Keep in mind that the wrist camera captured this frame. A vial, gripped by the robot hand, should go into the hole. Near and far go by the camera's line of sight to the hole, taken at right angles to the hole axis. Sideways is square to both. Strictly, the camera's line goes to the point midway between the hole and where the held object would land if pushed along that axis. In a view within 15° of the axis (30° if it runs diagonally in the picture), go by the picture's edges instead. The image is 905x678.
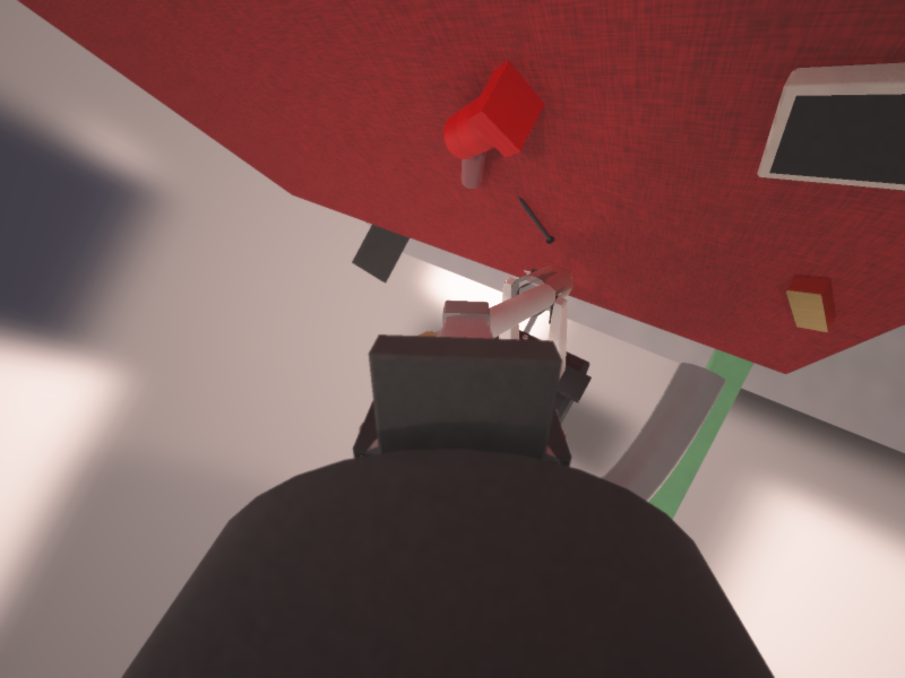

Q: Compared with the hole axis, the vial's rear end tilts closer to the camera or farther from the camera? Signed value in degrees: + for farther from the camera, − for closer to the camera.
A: 7
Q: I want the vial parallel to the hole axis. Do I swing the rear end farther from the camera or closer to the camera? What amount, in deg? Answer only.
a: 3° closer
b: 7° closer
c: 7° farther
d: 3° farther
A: b
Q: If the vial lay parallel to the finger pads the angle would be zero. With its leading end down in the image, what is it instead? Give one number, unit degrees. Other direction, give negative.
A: 0
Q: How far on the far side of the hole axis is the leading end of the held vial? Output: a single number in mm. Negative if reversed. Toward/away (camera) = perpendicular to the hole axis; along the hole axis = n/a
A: -9.8
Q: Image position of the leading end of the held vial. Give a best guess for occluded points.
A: [545, 295]
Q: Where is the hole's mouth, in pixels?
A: [529, 296]
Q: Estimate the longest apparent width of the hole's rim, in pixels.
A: 27 px
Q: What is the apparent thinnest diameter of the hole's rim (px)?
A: 25 px
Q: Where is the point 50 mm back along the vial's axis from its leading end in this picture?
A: [497, 319]
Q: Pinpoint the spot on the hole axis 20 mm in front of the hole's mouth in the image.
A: [515, 304]
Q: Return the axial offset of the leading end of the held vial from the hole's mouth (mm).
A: 0.9 mm
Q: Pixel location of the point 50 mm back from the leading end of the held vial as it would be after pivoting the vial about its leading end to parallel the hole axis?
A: [508, 317]
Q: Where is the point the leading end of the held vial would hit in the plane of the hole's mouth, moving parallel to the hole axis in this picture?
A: [545, 294]
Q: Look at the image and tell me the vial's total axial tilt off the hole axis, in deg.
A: 7°
